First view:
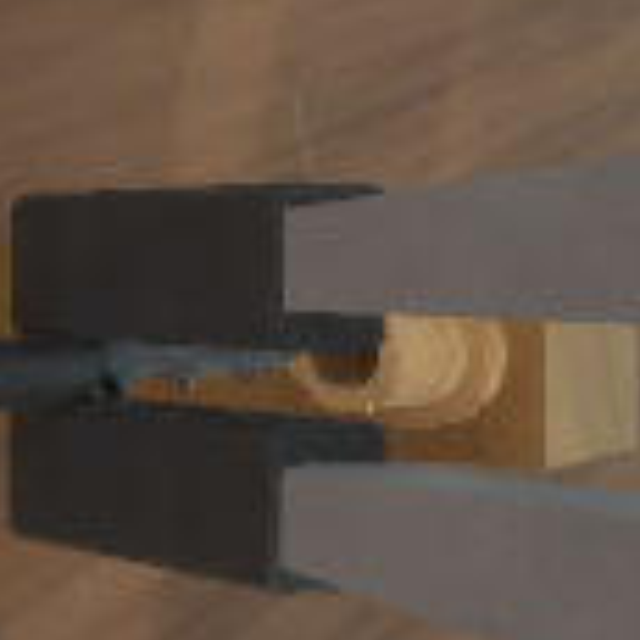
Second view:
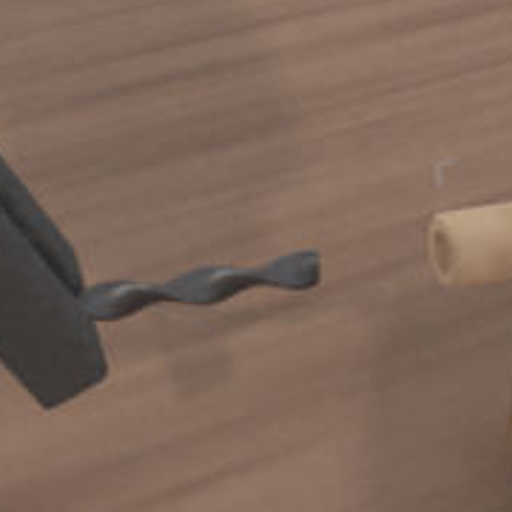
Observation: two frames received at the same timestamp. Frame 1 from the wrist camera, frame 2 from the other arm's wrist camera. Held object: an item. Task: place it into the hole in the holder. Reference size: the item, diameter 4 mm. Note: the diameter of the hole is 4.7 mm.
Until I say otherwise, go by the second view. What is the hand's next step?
It's lined up and straight, so push it straight in.
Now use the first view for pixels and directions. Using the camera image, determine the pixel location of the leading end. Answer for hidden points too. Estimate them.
(272, 354)
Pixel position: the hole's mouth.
(344, 357)
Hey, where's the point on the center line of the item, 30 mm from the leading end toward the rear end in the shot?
(74, 368)
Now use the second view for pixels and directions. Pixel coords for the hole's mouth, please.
(441, 251)
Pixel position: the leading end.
(317, 268)
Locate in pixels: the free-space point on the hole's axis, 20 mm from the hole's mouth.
(262, 280)
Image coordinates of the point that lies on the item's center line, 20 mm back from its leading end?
(130, 298)
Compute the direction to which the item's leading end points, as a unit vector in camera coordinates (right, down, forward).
[0.96, -0.13, 0.25]
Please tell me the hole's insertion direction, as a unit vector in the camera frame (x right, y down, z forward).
[0.96, -0.13, 0.25]
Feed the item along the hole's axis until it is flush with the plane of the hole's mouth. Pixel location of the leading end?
(439, 248)
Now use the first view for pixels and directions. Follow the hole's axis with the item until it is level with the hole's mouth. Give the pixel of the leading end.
(343, 349)
